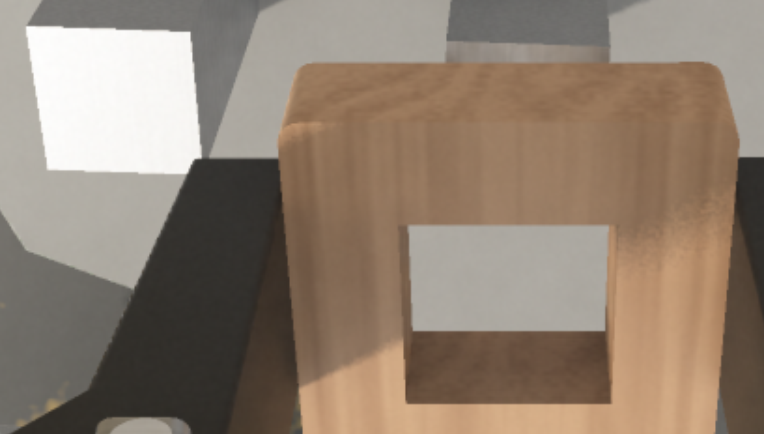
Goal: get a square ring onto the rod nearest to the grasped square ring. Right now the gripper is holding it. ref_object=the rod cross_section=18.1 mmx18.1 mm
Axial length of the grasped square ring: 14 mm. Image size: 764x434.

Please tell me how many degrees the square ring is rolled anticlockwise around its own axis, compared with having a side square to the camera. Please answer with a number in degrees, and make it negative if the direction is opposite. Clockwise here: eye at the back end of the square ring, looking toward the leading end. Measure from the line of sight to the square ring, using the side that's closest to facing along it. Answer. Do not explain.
0.0
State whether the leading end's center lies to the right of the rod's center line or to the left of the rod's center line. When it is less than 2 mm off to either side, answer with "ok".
ok
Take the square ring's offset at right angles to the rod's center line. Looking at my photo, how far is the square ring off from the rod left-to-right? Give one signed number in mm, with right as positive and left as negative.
-1.4 mm
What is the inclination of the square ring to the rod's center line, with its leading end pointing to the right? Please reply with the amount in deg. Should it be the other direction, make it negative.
-1.1
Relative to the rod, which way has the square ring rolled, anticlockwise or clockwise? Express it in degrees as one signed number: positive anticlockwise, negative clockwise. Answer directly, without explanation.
1.8
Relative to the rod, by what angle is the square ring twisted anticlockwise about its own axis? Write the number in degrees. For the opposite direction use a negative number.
1.8
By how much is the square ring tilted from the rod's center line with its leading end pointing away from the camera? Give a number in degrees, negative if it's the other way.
2.2
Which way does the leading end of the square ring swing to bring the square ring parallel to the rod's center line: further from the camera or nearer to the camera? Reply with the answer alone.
Nearer
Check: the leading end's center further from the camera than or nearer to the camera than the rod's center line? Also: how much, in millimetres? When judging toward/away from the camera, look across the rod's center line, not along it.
Further, 5.4 mm
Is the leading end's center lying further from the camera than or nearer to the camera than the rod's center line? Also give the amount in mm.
Further, 5.4 mm
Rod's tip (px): (525, 117)
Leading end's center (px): (508, 247)
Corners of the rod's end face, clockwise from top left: (446, 41), (610, 46), (600, 188), (444, 183)
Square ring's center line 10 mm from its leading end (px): (508, 298)
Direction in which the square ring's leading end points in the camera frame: [0.00, -0.55, 0.84]
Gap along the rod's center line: 19.1 mm
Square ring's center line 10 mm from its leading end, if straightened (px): (506, 301)
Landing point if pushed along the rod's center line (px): (511, 158)
